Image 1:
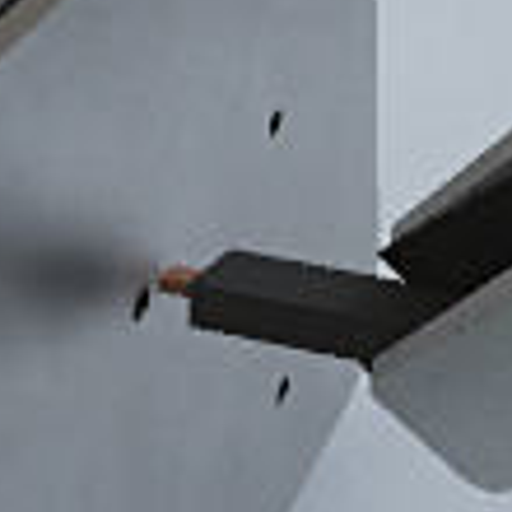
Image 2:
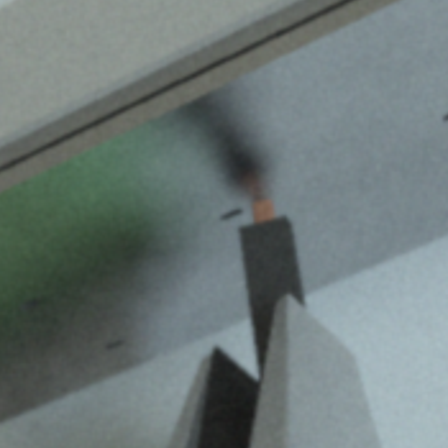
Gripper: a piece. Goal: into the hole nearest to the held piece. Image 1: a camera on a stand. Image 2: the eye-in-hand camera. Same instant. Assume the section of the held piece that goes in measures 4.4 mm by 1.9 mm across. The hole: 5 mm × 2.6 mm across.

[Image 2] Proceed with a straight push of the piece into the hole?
Not yet. Tilt the piece's tail end 8° right and 2° toward the camera, pivoting on its tip. Twist it 4° counterclockwise, as seen from its tail end. Shift the piece 6.5 mm left and 1.4 mm away from the camera. Then push it straight in.
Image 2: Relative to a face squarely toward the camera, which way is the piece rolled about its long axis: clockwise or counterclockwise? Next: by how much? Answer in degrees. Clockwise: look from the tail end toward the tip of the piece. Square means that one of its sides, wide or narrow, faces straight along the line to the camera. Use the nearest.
Can't tell exactly from this view: probably between 0° and 53° counterclockwise. A closer look or another angle would help.
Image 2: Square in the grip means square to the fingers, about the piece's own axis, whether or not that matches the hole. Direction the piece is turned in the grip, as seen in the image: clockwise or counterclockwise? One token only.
clockwise
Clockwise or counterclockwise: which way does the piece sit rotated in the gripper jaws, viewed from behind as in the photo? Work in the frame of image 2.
Clockwise
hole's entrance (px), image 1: [141, 305]
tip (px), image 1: [166, 278]
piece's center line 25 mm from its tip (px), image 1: [394, 323]
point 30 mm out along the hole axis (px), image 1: [436, 340]
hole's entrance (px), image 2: [231, 214]
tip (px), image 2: [262, 203]
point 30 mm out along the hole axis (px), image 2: [272, 351]
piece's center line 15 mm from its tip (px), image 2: [272, 273]
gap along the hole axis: 0.5 mm
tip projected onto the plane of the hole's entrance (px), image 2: [261, 201]
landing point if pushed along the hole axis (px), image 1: [162, 277]
